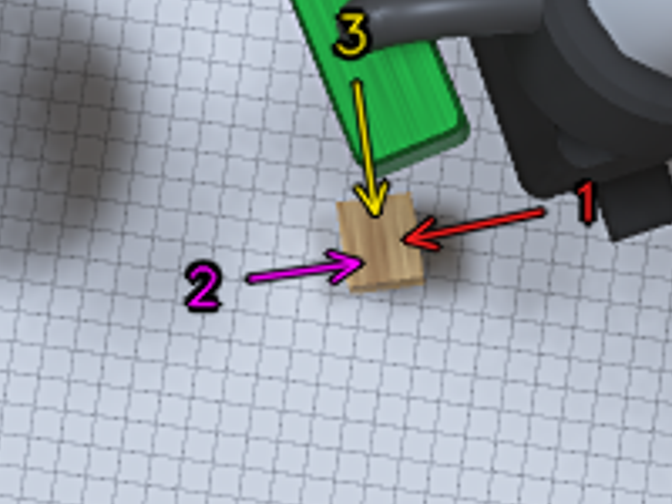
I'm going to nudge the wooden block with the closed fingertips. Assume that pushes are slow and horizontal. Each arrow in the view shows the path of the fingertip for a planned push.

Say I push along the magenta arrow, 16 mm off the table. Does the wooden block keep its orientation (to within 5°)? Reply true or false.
false
